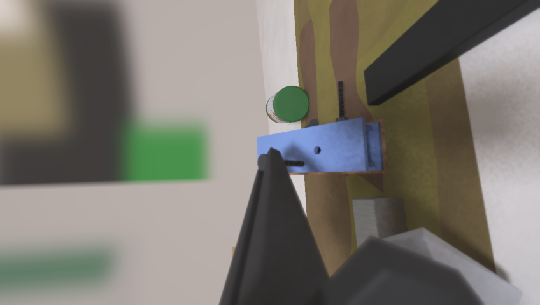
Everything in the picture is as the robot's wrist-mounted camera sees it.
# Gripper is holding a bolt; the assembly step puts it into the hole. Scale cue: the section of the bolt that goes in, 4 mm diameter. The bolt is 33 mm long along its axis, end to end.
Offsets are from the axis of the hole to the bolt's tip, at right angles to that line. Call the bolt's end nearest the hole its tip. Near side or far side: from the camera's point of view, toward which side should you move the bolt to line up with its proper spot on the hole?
Near side
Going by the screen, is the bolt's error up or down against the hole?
The error is down on the screen.
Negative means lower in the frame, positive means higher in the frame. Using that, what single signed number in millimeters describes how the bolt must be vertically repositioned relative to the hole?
+9.0 mm
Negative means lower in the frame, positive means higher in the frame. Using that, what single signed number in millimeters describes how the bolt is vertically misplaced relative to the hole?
-9.0 mm
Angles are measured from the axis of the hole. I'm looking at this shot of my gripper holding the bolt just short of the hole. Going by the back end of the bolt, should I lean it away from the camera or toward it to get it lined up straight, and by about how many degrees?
Toward the camera, 4°
